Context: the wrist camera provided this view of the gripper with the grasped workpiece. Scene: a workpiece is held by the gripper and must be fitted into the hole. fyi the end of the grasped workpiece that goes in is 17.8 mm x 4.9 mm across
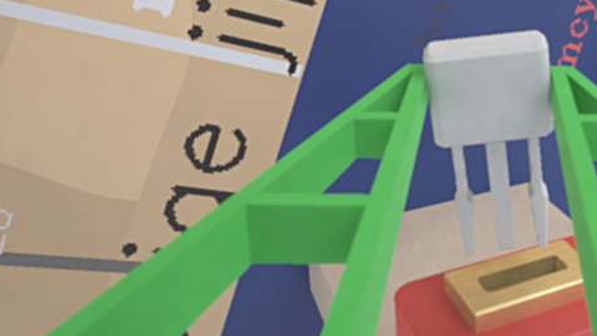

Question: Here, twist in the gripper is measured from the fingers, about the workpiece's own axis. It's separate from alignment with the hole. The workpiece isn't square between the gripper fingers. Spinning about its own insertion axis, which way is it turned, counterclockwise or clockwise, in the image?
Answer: counterclockwise
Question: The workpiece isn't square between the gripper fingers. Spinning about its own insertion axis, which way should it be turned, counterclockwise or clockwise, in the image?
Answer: clockwise
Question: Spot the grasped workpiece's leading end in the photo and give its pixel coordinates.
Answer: (505, 242)
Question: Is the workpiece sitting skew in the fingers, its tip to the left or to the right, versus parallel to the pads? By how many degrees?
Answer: right, 6°
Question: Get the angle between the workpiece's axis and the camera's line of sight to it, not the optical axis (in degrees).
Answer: 51°
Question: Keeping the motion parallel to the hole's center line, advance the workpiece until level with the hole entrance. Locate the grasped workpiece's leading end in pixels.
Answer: (505, 268)
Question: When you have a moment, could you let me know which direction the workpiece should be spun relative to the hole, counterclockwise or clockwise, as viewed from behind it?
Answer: Counterclockwise
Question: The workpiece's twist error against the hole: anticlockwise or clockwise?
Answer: The twist error is clockwise.
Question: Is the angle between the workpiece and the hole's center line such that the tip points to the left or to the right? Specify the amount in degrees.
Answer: right, 5°
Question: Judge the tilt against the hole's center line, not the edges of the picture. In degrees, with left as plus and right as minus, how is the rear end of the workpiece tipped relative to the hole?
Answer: +5°
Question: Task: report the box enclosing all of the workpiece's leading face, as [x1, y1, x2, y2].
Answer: [465, 230, 547, 255]
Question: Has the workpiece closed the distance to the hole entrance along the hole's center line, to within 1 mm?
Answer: no
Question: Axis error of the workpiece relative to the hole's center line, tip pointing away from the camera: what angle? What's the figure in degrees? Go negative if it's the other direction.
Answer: 8
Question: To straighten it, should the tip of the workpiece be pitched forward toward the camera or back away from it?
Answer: The tip should be pitched forward toward the camera.
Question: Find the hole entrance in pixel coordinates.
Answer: (523, 273)
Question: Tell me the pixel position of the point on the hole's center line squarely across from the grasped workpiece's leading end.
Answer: (523, 247)
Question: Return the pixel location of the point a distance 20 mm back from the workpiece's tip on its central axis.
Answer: (496, 156)
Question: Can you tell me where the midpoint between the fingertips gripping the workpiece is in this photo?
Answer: (489, 79)
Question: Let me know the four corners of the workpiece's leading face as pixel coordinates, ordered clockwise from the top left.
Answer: (465, 239), (544, 230), (547, 246), (466, 255)
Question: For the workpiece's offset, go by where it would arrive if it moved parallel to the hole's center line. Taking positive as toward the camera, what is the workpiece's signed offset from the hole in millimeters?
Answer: -1.5 mm
